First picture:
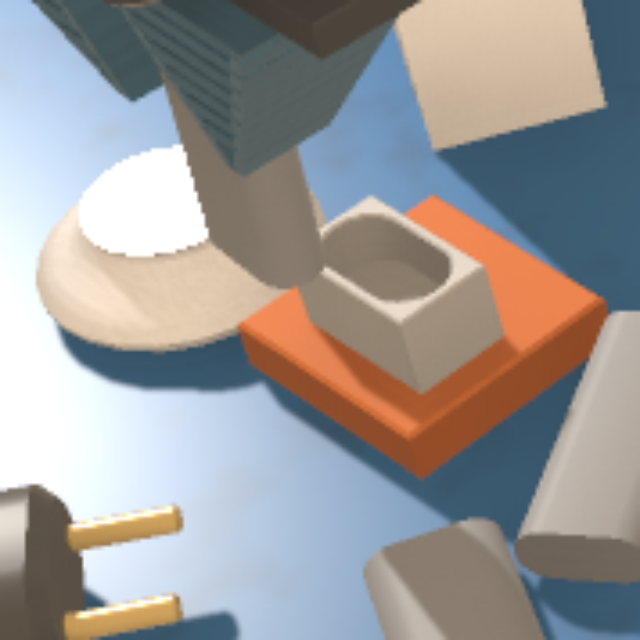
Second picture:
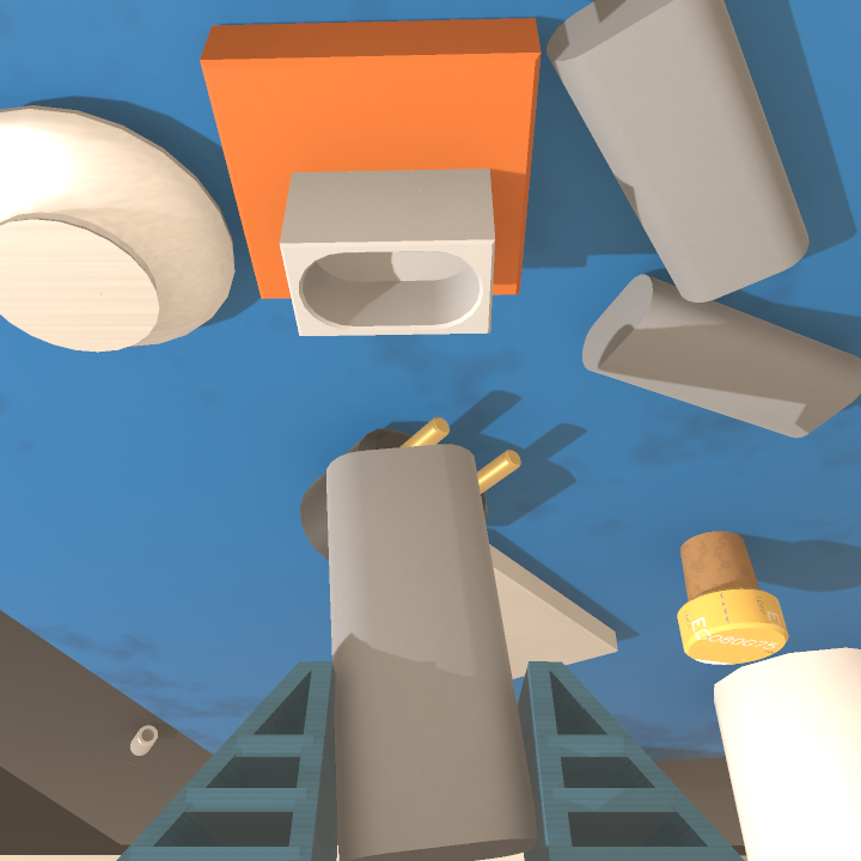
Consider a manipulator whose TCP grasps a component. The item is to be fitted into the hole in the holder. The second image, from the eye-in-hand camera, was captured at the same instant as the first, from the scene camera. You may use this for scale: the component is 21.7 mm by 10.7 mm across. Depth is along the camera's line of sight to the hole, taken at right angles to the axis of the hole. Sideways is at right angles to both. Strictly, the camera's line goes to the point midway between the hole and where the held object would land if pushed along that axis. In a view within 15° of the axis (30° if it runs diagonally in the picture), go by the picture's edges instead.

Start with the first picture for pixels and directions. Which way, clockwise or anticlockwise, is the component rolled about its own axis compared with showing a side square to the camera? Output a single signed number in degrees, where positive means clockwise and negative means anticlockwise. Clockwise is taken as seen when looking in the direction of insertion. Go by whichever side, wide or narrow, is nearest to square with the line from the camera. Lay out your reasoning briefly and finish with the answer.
Across its tip, its midline runs from (237,264) to (295,227)
Square to the camera, that would run from (230,253) to (302,237)
So it's rolled about 27° anticlockwise
Answer: -27
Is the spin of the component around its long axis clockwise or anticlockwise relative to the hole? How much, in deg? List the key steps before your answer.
Across its tip, its midline runs from (237,264) to (295,227)
Matched to the hole, that would run from (238,264) to (294,227)
So it's rolled about 1° clockwise
Answer: 1 degree clockwise
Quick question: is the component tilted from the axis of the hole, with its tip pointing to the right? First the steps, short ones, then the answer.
Tip at (266,245)
10 mm back along its center line: (254,201)
If it were straight, that would be at (250,197)
The difference has a component of 3.0 px to the right
At about 6.95 px/mm, that's 3.0 / 6.95 = 0.4 mm
Its tail end leans asin(0.4 / 10) = 2° that way, so its tip points to the left
Answer: No
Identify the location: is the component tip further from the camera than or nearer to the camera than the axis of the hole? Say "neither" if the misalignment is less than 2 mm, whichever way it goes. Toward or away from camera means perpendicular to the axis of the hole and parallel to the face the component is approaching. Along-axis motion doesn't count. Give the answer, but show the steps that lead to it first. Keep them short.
The first picture: tip at (266,245), hole at (384,257)
The second picture: tip at (401,469), hole at (391,292)
Let g be the gap along the axis, d the offset away from the first picture's camera, and s the offset to the right in the first picture
s ≈ -16.4 mm
In the first picture it looks 6.5 mm out along the axis: 0.76 g + 0.65 d + 0.01 s = 6.5
In the second picture it looks 2.6 mm across the axis (right is positive): -0.93 d + 0.38 s = 2.6
Solving: g = 16.9 mm, d = -9.5 mm
Answer: Nearer
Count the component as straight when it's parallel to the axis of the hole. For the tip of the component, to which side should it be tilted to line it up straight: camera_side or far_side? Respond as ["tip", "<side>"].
["tip", "camera_side"]
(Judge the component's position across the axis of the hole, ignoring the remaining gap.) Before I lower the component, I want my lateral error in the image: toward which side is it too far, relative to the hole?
The left.
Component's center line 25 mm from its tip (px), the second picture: (417,631)
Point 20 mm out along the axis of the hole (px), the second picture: (386,403)
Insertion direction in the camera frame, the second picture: [0.00, -0.79, 0.61]
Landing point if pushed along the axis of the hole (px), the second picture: (403,382)
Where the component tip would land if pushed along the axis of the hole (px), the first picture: (293,323)
